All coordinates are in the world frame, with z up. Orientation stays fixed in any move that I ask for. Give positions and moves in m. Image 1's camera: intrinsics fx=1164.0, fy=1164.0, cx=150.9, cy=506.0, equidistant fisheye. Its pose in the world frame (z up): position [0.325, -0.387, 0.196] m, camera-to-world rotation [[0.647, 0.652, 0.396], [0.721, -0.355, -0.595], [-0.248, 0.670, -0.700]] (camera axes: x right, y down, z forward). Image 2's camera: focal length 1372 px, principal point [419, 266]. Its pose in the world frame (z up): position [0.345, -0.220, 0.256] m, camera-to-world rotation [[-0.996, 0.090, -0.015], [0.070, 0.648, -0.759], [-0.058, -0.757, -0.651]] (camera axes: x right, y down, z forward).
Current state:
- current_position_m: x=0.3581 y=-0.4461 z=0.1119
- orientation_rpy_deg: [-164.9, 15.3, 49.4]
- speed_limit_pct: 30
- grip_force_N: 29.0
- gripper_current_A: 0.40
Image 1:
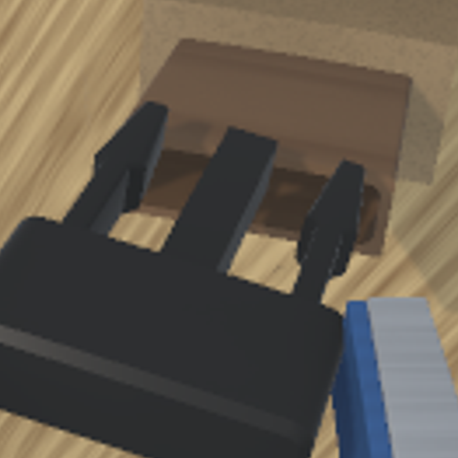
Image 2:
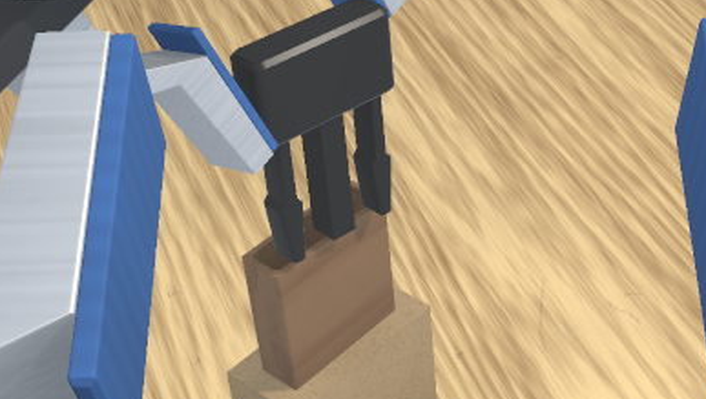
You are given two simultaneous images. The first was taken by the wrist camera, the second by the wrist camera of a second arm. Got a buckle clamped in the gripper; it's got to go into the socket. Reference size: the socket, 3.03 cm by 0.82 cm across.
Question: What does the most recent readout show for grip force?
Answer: 29.0 N
